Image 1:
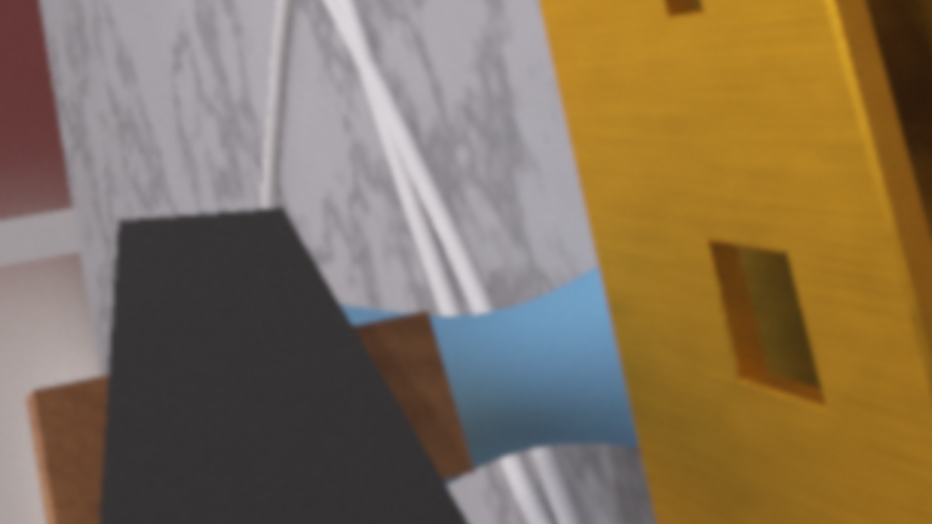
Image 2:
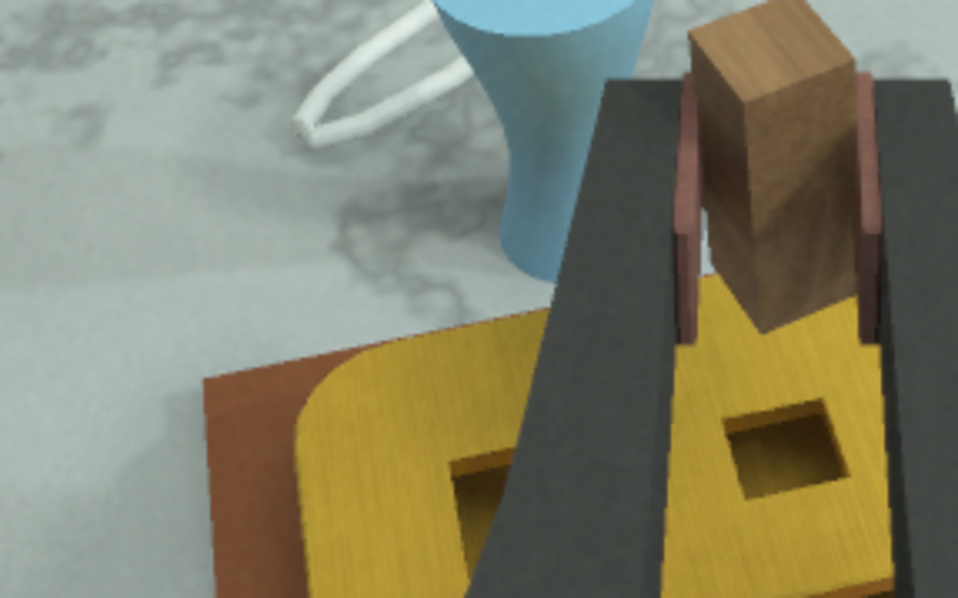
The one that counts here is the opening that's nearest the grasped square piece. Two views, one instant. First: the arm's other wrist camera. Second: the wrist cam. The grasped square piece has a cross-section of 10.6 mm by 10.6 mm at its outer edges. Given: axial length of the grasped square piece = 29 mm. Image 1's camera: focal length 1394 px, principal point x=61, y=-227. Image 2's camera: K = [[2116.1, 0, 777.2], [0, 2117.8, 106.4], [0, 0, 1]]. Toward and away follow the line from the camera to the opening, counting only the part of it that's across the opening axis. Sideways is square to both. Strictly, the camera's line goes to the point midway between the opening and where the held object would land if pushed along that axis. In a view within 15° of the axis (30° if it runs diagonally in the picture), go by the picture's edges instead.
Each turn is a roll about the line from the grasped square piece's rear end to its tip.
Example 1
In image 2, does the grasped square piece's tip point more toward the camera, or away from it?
Away
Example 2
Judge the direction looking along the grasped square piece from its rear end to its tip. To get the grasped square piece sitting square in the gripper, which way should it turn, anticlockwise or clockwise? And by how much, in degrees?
Clockwise, 28°
